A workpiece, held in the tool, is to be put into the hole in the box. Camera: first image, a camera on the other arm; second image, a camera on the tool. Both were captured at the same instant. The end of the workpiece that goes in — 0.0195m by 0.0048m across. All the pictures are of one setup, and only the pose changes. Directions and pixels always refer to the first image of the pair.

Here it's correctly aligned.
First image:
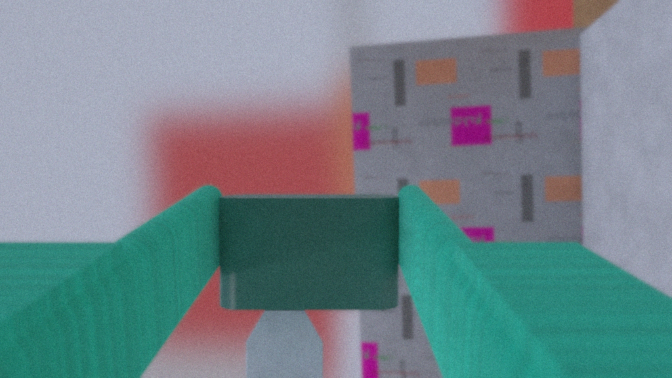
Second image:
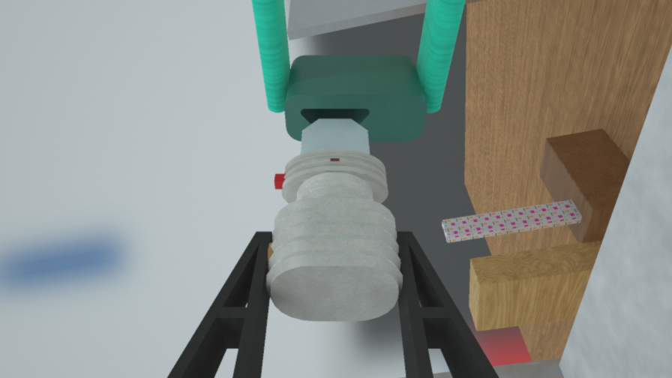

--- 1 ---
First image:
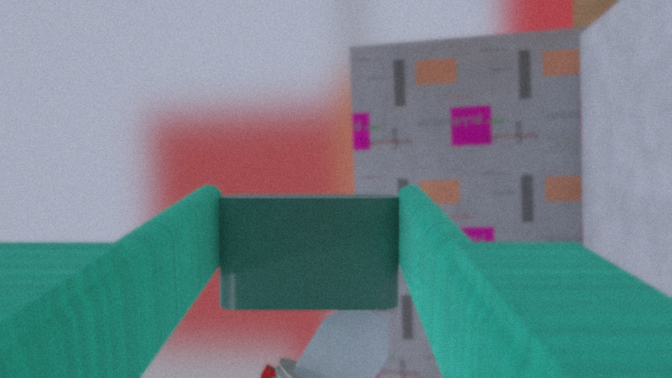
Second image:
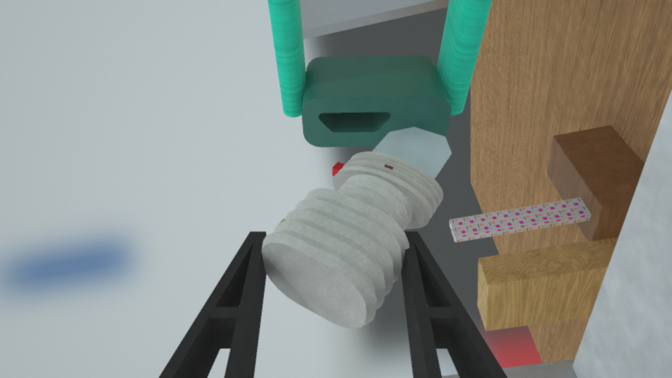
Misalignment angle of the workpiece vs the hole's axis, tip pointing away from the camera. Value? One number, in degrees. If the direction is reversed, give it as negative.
0

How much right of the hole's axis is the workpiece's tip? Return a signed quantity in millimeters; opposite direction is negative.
22.4

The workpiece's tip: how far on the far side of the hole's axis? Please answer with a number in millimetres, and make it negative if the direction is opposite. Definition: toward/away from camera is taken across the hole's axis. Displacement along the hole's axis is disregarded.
2.5

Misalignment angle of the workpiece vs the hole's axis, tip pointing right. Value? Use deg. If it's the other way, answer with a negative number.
31
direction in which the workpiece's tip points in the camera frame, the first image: [0.52, -0.85, -0.02]

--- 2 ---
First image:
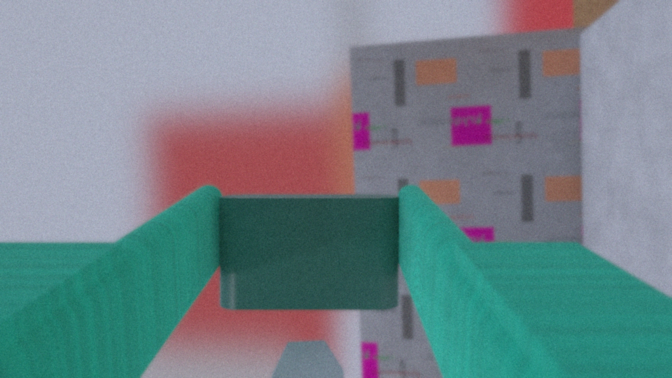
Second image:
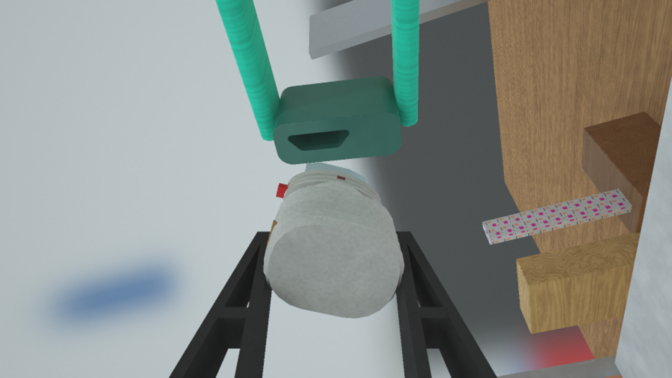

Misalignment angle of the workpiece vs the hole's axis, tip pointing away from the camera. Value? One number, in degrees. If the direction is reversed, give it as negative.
19

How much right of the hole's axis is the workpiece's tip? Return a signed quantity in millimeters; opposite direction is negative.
5.2

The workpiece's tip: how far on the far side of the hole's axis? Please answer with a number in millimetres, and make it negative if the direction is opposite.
3.6

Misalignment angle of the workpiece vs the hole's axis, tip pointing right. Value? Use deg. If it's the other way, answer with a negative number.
-1
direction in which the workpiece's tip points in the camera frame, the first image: [-0.05, -0.96, 0.28]
